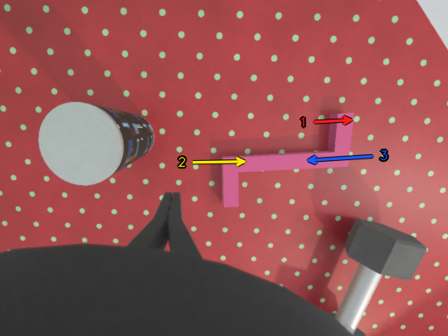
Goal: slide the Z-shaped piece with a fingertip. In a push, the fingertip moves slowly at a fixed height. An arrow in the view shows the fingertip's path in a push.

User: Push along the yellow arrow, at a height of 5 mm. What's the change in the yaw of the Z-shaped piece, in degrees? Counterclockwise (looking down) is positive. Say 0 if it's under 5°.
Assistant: 0

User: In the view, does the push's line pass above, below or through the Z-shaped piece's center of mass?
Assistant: Through it

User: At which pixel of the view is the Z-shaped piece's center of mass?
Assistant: (283, 161)

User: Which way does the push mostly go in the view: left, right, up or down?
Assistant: right
